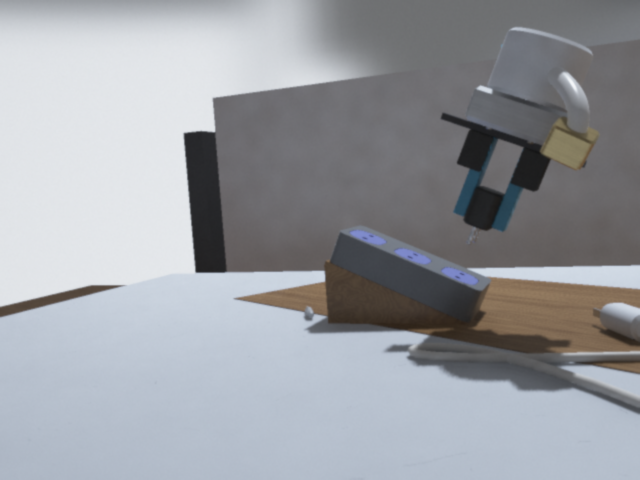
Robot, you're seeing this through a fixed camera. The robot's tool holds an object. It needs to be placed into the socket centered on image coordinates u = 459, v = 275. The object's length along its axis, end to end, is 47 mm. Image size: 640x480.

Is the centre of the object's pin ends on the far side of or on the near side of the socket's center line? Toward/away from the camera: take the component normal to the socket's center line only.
Near side
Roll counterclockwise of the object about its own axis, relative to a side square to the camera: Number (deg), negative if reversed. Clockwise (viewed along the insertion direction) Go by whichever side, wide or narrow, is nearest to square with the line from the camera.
-8
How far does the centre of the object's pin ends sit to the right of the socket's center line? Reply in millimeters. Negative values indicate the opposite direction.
-2
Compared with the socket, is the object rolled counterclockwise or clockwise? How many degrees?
1 degree clockwise
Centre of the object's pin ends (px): [470, 242]
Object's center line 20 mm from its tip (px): [479, 220]
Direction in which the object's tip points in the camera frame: [-0.31, 0.92, 0.23]
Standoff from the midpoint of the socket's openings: 34 mm
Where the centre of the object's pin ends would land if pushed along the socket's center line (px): [456, 279]
